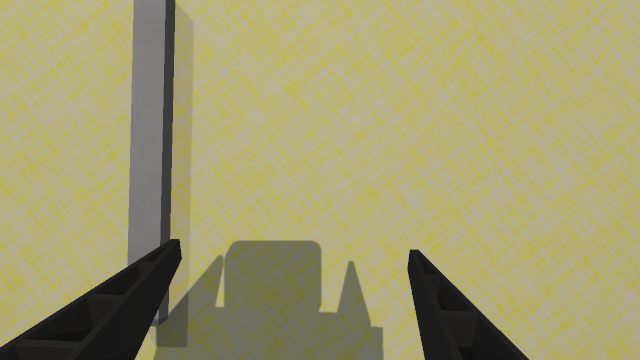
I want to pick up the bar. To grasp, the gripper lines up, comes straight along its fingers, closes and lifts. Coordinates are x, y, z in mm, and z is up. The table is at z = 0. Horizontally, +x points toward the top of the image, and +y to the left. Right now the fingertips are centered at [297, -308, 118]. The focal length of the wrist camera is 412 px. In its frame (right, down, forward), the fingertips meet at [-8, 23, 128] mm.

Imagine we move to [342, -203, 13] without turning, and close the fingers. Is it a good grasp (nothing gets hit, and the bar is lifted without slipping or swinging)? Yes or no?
Yes
